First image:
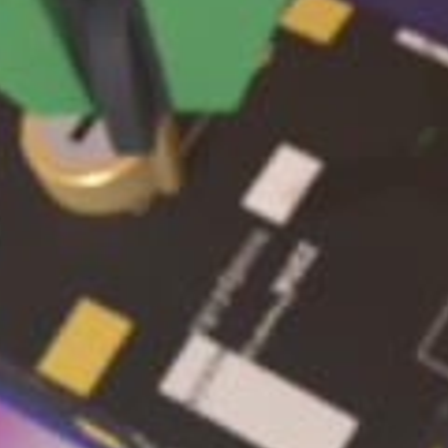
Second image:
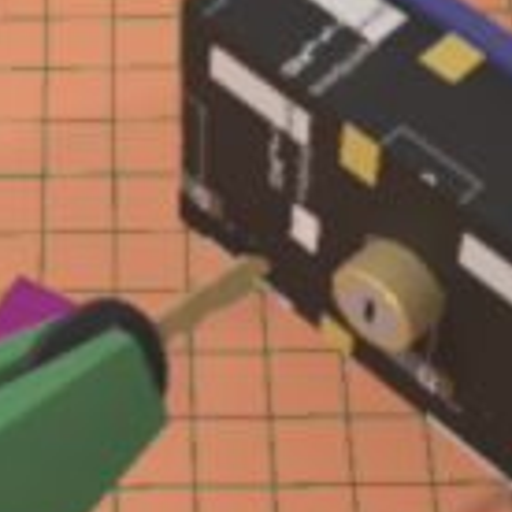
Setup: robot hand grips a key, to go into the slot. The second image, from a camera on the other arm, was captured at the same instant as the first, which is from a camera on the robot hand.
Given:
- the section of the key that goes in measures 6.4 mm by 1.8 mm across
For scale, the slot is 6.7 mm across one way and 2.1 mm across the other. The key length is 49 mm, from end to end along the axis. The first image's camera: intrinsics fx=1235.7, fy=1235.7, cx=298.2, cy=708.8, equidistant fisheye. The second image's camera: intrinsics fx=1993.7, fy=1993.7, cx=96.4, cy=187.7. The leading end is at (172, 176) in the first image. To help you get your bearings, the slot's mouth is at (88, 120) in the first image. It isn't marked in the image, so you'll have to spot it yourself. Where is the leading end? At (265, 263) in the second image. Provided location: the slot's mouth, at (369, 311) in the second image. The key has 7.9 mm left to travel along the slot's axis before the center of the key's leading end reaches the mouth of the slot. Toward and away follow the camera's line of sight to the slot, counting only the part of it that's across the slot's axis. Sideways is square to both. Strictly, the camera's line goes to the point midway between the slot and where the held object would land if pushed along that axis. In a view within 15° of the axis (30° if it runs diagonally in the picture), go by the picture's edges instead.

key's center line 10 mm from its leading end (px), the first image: (163, 137)
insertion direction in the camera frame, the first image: [0.09, 0.05, 1.00]
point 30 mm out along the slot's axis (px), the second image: (247, 418)
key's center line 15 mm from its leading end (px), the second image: (197, 309)
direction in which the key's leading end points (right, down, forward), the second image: [0.79, -0.51, 0.35]
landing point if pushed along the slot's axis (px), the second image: (296, 236)
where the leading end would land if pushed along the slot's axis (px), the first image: (184, 206)
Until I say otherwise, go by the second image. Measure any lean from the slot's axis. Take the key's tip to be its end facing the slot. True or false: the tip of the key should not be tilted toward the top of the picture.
False
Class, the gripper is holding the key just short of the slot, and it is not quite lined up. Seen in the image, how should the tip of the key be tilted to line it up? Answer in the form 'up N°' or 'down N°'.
up 5°
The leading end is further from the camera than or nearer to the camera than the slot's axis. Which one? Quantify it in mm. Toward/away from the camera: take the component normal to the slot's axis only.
2.3 mm further
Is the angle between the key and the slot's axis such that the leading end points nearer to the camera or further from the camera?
nearer
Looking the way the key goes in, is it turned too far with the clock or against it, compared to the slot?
Against it
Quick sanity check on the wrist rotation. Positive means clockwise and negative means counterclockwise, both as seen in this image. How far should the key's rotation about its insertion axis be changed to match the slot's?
31°
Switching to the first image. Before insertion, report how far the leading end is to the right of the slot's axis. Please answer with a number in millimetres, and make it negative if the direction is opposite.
6.1
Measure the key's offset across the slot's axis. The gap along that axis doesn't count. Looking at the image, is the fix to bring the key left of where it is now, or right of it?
The fix is to bring it left.
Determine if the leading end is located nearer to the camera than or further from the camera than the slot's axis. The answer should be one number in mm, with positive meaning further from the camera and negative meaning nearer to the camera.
-16.7
